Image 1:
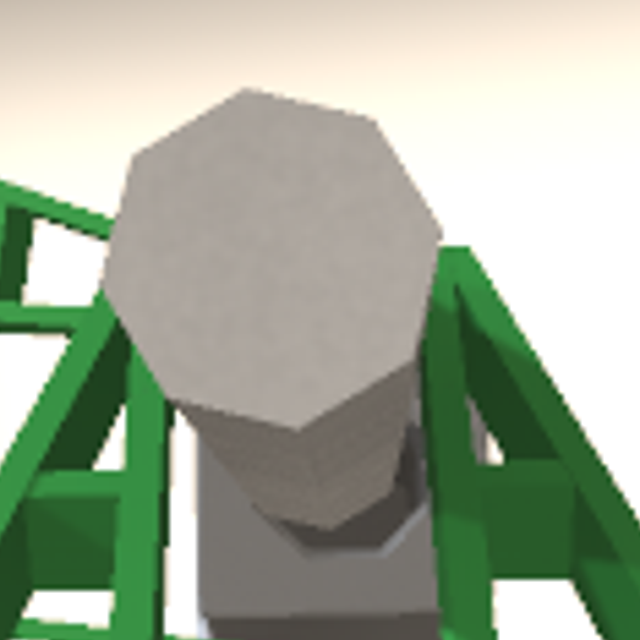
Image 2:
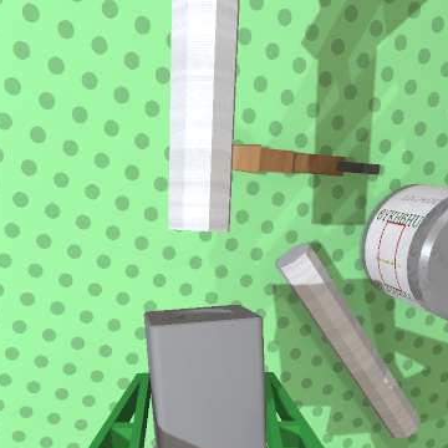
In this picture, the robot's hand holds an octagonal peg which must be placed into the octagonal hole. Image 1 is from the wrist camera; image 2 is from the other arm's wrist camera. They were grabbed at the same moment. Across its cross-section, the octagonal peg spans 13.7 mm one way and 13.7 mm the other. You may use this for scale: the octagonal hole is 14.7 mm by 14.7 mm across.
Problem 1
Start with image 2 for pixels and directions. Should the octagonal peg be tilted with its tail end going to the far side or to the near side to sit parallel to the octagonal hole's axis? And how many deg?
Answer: Far side, 0.7 degrees

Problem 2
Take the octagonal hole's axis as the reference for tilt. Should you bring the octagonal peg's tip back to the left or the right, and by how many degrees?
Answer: The right, 5.4°

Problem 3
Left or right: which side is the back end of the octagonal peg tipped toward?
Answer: Right

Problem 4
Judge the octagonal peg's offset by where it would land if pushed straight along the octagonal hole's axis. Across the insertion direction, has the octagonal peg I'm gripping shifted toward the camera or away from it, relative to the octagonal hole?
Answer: It has shifted toward the camera.

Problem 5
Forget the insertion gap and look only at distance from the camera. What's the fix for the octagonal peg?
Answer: Move it away from the camera.

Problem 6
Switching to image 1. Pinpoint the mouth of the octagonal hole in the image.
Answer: [342, 465]

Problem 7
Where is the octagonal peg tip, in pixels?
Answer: [316, 438]

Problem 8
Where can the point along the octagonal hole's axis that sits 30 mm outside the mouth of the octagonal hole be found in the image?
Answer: [347, 403]

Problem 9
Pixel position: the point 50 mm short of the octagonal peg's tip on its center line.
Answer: [300, 374]

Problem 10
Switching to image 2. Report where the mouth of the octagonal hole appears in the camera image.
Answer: [199, 314]

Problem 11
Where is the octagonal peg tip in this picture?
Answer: [199, 230]

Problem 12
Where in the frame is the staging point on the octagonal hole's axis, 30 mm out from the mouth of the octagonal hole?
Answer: [191, 185]

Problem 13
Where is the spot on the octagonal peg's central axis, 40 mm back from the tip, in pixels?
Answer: [205, 37]

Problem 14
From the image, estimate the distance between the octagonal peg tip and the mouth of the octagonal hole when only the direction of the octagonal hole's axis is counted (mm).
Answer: 19.8 mm

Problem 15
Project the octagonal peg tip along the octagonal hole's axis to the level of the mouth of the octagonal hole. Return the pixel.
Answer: [204, 315]

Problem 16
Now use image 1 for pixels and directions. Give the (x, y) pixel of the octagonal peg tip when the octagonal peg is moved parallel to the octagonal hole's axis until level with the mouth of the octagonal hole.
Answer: [315, 476]
